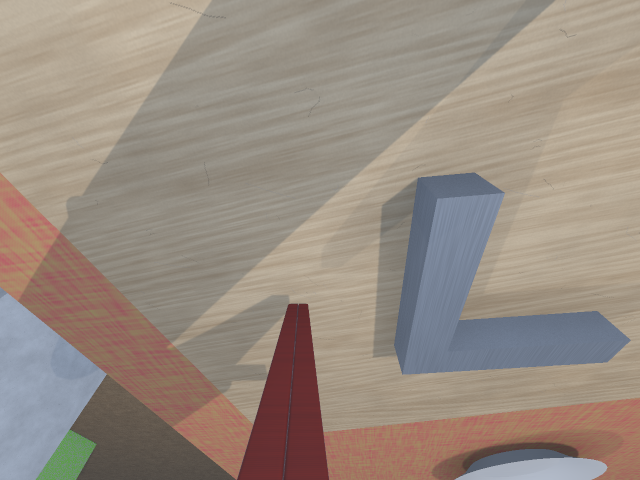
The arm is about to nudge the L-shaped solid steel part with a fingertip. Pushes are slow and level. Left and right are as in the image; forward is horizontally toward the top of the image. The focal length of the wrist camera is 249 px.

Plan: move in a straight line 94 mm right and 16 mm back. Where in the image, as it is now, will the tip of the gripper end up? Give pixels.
(457, 325)

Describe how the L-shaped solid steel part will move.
It slides along with almost no turn.
